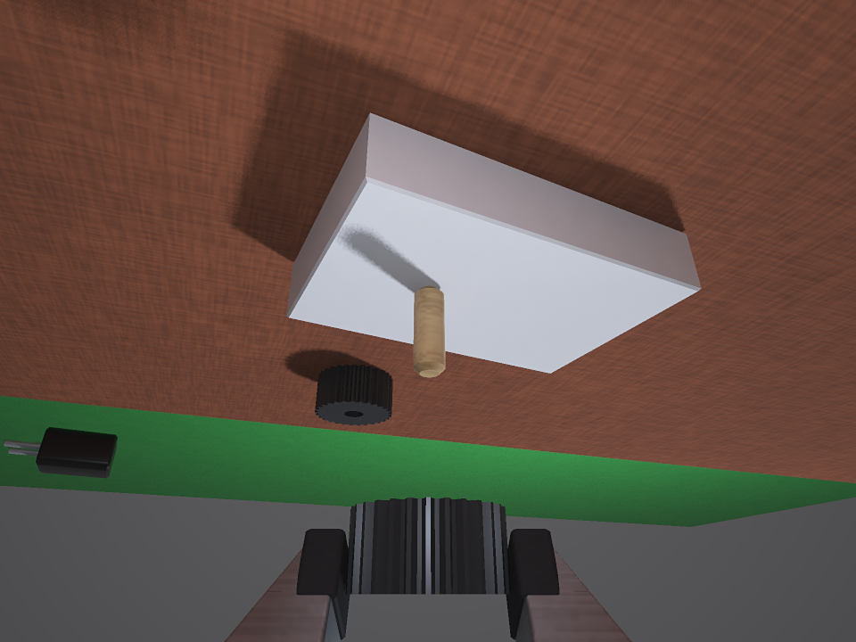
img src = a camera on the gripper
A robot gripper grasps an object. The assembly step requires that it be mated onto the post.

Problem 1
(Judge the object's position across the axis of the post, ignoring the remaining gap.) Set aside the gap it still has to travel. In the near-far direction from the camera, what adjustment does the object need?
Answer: Move it nearer the camera.
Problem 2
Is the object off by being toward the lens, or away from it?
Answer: Away from the lens, 1 mm.
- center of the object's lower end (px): [428, 509]
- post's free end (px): [429, 373]
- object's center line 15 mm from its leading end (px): [428, 579]
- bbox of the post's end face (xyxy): [419, 369, 439, 377]
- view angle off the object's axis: 82°
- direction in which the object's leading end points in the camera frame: [0.00, -0.90, 0.44]
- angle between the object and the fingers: 26°
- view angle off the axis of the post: 67°
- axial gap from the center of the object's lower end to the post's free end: 0.034 m
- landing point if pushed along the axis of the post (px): [427, 375]
